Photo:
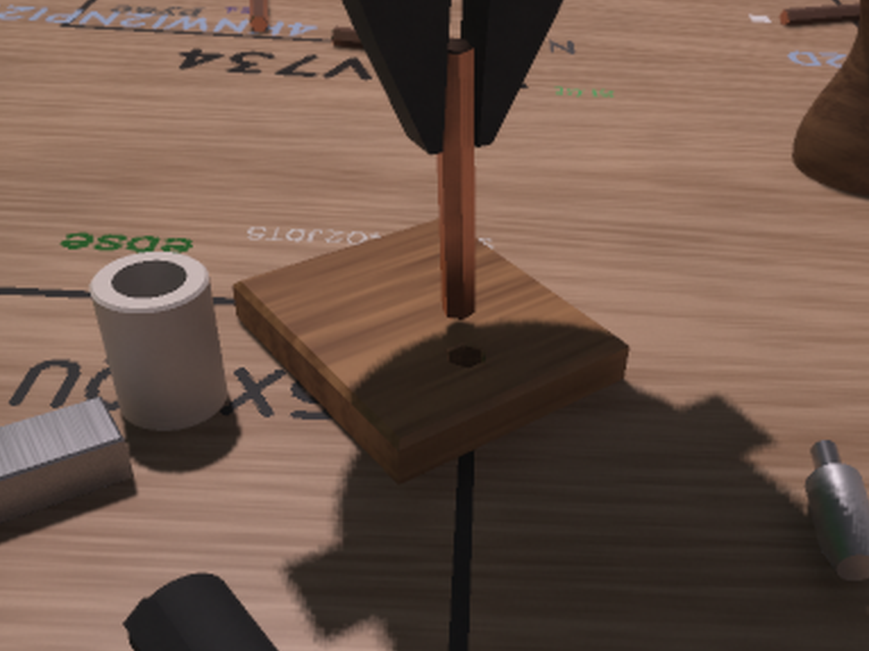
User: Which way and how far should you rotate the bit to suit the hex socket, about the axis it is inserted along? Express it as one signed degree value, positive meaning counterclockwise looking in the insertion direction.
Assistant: -11°
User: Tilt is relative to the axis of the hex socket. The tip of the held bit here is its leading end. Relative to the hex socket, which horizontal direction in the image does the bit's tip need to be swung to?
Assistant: Left
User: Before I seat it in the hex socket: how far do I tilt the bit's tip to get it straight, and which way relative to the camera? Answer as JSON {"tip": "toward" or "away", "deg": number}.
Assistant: {"tip": "toward", "deg": 2}
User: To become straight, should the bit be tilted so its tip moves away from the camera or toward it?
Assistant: It should be tilted so its tip moves toward the camera.
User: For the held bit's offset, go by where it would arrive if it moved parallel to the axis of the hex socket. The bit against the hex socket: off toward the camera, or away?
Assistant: away
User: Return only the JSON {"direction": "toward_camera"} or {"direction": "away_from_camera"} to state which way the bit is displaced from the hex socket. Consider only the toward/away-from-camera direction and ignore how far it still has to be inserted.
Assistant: {"direction": "away_from_camera"}
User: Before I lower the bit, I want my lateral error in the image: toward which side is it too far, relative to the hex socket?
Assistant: The left.
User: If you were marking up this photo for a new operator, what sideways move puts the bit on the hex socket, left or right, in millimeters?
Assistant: Right, 1.9 mm
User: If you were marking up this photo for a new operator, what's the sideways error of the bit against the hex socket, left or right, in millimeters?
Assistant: Left, 1.9 mm
